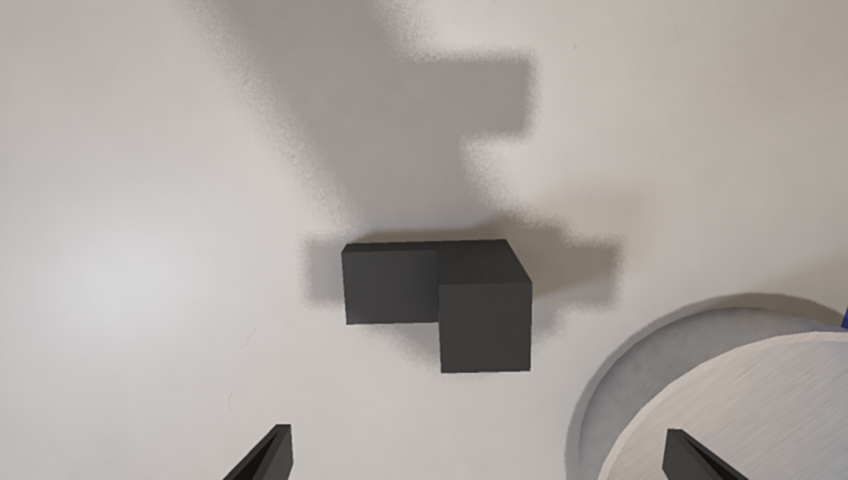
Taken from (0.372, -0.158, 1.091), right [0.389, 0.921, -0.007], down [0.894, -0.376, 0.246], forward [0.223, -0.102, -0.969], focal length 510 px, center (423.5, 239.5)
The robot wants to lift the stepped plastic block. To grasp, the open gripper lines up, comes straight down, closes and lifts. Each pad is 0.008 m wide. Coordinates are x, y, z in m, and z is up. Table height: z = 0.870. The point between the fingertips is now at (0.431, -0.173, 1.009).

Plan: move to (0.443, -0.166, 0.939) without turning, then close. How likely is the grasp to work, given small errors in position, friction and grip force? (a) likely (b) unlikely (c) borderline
b
